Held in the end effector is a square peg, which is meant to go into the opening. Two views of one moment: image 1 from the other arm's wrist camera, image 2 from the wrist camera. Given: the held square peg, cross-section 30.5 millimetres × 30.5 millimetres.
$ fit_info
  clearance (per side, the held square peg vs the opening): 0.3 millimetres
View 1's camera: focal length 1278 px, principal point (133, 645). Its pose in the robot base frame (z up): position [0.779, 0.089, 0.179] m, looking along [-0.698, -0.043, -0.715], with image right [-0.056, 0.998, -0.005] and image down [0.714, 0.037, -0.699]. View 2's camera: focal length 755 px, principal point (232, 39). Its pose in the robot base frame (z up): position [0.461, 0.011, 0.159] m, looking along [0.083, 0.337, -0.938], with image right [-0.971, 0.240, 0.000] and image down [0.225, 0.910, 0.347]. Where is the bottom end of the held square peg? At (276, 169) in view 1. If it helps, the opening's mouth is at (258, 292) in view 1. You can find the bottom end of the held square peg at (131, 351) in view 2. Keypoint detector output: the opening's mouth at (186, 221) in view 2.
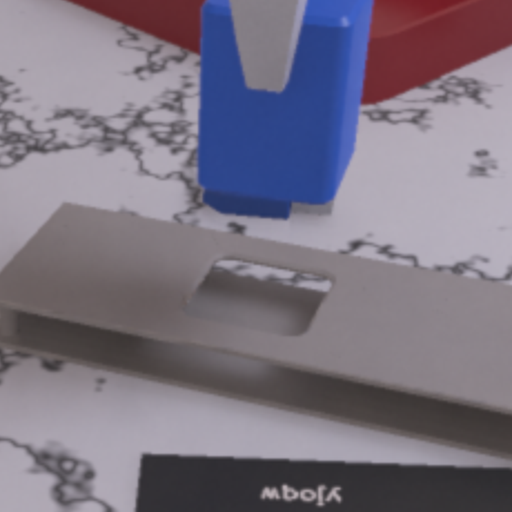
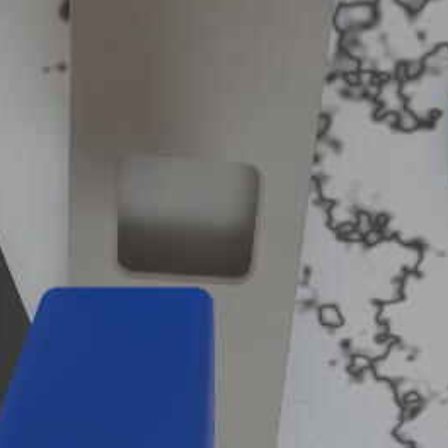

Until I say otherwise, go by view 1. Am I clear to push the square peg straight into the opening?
Not yet. Roll the square peg 5 degrees clockwise, as seen from its back end. Move the square peg 2 mm left and 9 mm to the far side. Then push it straight in.
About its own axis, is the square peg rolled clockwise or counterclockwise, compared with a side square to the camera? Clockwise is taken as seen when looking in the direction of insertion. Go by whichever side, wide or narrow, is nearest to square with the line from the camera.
Clockwise
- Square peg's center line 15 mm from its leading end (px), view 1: (281, 101)
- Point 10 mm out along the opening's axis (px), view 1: (261, 255)
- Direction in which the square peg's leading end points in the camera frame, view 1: [0.01, 0.70, 0.72]
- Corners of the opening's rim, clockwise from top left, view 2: (119, 155), (262, 165), (249, 282), (115, 274)
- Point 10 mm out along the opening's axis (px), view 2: (184, 248)
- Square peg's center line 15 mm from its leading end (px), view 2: (119, 418)
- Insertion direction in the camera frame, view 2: [0.00, -0.35, 0.94]
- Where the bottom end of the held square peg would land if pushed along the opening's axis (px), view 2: (150, 235)
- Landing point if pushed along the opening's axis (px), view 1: (265, 311)
